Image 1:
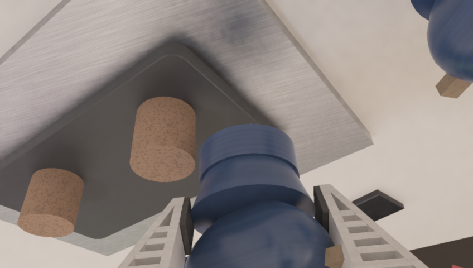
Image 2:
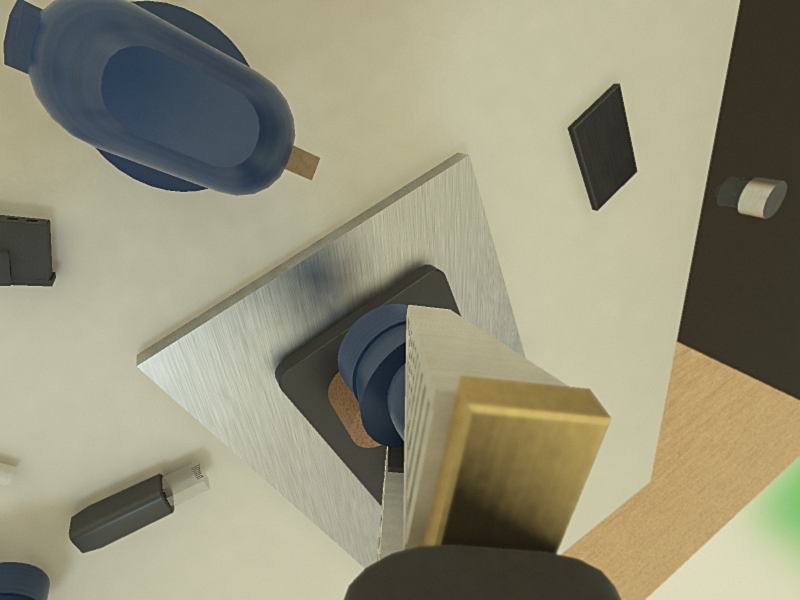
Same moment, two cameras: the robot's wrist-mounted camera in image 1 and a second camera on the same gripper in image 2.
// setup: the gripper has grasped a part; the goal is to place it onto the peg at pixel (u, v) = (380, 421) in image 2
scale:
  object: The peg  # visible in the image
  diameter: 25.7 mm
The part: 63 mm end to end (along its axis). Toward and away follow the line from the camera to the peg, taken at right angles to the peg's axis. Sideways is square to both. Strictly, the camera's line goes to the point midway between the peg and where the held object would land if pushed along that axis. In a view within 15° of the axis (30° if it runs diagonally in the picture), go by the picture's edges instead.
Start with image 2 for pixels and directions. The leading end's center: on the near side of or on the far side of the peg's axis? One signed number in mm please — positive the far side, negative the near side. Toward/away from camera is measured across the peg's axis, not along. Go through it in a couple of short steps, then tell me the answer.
Image 2: leading end at (384, 349), peg at (380, 421)
Image 1: leading end at (247, 153), peg at (162, 164)
Let g be the gap along the axis, d the offset away from image 2's camera, and s the offset to the right in image 2
s ≈ 18.5 mm
In image 2 it looks -19.5 mm out along the axis: 0.75 g + 0.66 d - 0.05 s = -19.5
In image 1 it looks 32.0 mm across the axis (right is positive): -0.61 d + 0.79 s = 32.0
Solving: g = 0.3 mm, d = -28.5 mm
So: -28.5
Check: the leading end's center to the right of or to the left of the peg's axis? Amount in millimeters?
Right, 18.5 mm
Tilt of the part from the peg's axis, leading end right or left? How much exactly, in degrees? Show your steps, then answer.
Leading end at (384, 349)
10 mm back along its center line: (397, 363)
If it were straight, that would be at (397, 363)
The difference has a component of 0.0 px right
At about 2.87 px/mm, that's 0.0 / 2.87 = 0.0 mm
Its back end leans asin(0.0 / 10) = 0° that way
So: 0°
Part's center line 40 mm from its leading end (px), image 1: (255, 253)
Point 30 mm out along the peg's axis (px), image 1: (157, 235)
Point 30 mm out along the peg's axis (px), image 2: (418, 475)
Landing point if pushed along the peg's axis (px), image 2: (384, 349)
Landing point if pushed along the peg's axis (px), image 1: (247, 153)
